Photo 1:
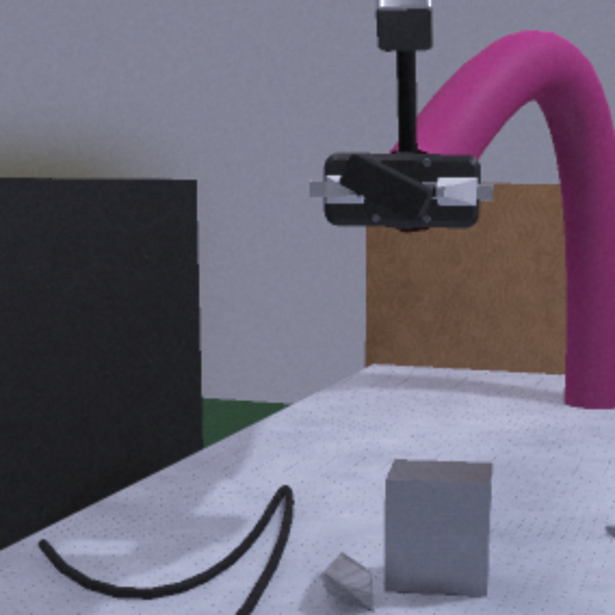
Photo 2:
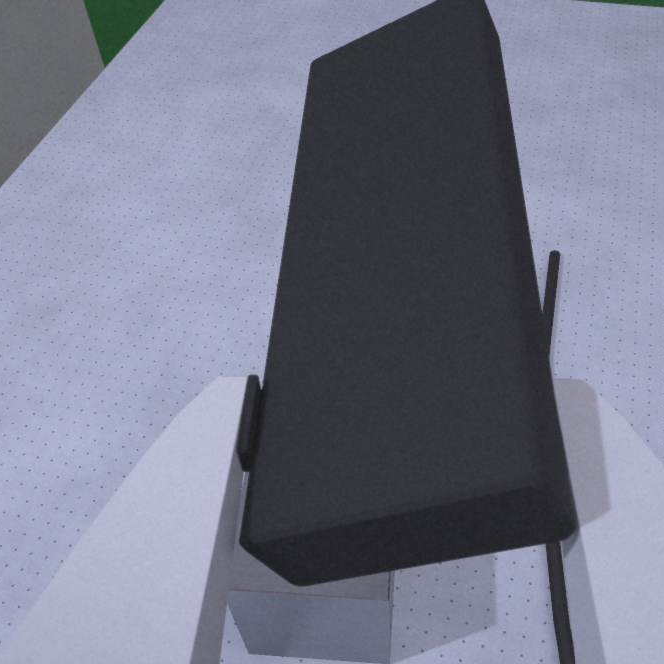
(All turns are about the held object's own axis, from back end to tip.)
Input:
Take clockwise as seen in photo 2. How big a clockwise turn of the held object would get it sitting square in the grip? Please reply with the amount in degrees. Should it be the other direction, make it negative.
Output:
26
